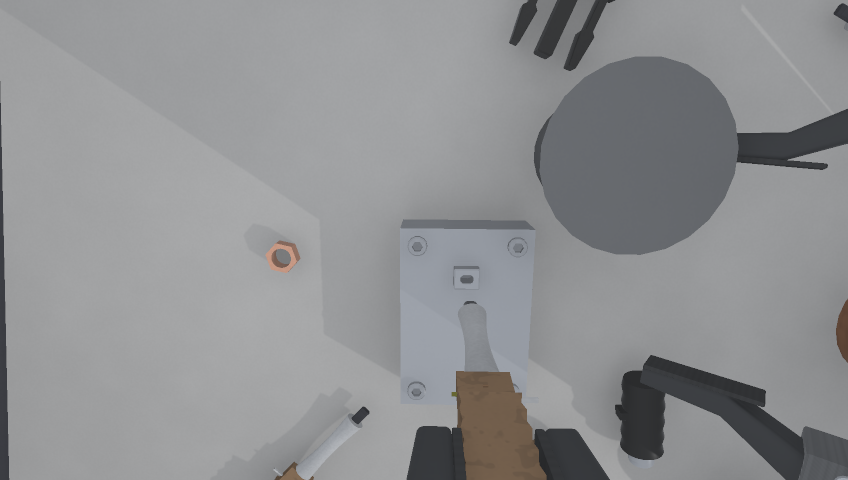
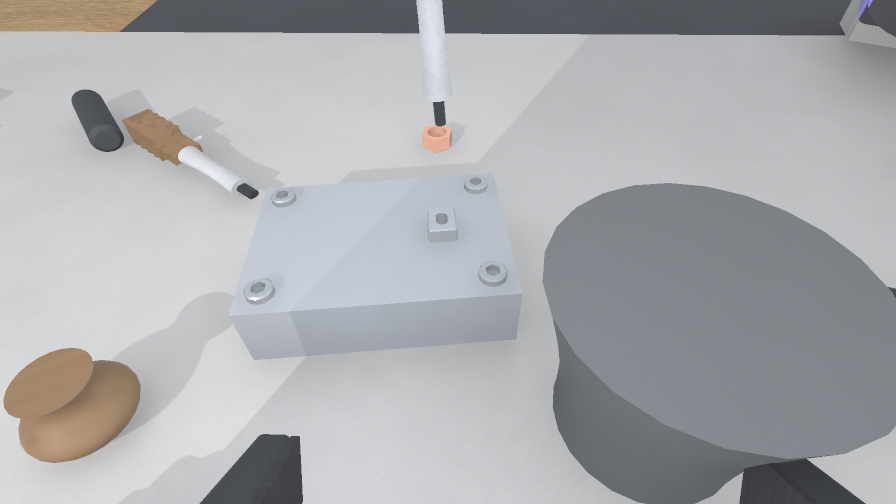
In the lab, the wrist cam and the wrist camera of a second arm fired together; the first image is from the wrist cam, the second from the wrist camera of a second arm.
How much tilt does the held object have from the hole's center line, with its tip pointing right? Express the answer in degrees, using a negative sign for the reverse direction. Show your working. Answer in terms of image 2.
Tip at (440,121)
20 mm back along its center line: (430,16)
If it were straight, that would be at (436,16)
The difference has a component of 5.4 px left
At about 5.91 px/mm, that's 5.4 / 5.91 = 0.9 mm
Its back end leans asin(0.9 / 20) = 3° that way, so its tip points right
Answer: +3

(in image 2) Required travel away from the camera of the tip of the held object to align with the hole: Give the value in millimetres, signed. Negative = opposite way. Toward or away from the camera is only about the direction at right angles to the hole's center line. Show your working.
Image 2: tip at (440,121), hole at (441,218)
Image 1: tip at (470,304), hole at (466,279)
Let g be the gap along the axis, d the offset away from image 2's camera, and s the offset to the right in image 2
s ≈ 0.6 mm
In image 2 it looks 19.1 mm out along the axis: 0.75 g + 0.66 d = 19.1
In image 1 it looks -0.6 mm across the axis (right is positive): -0.96 d + 0.29 s = -0.6
Solving: g = 24.8 mm, d = 0.8 mm
Answer: -0.8

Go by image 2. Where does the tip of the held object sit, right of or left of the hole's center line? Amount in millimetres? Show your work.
Tip at (440,121), hole at (441,218)
Gap along the axis ≈ 24.7 mm
Pushed straight in, it lands at (444,215)
Its miss has a component of 2.5 px right
Scale that way ≈ 4.25 px/mm
Offset = 2.5 / 4.25 = 0.6 mm
Answer: 0.6 mm right

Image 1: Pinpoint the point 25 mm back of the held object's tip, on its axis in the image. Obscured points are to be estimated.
(477,350)

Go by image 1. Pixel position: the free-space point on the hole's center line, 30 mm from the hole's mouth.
(475,314)

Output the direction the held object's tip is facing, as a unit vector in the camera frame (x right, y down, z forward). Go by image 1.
[0.03, -0.25, 0.97]

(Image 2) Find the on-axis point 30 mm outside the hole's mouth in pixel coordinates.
(436,99)

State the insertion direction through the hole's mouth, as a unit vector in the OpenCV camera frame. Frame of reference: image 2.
[0.02, 0.70, 0.71]

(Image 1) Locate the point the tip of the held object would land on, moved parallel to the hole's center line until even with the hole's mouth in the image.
(464,277)
